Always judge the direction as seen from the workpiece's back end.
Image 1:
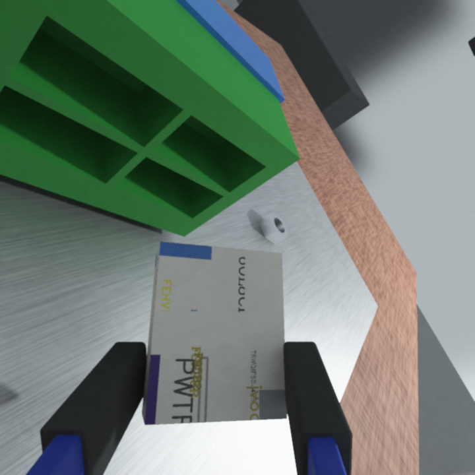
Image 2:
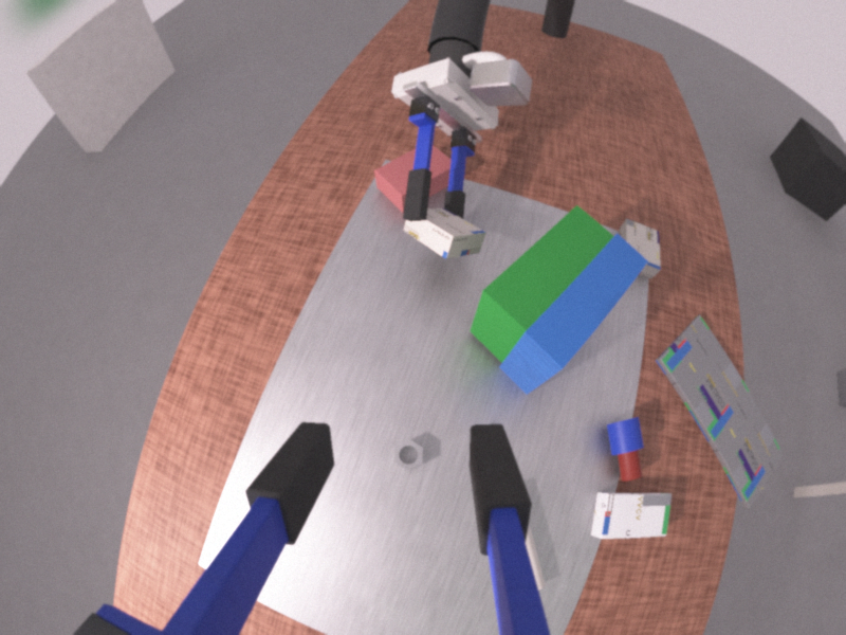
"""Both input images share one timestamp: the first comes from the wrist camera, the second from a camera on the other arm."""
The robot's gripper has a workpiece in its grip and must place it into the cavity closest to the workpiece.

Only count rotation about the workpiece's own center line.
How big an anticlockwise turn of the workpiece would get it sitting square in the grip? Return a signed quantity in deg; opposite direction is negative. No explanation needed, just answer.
+20
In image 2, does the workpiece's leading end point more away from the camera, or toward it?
toward
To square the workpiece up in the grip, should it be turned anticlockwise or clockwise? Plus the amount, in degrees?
anticlockwise, 20°
